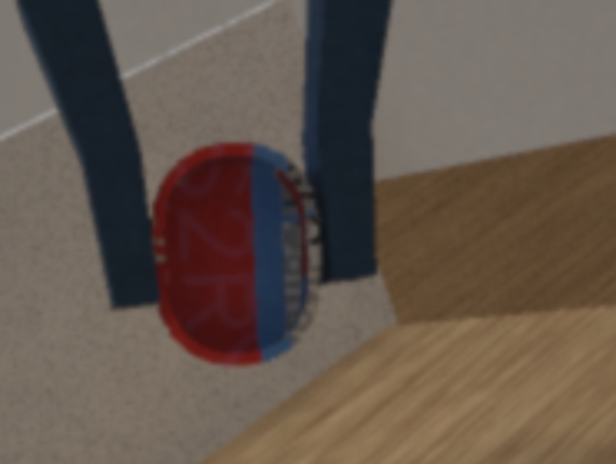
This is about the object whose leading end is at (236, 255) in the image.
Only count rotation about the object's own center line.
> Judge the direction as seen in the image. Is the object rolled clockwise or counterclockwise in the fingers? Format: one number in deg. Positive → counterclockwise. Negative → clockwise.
-4
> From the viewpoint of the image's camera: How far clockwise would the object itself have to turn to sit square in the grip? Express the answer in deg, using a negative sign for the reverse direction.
-4
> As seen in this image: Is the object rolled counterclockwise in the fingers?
no
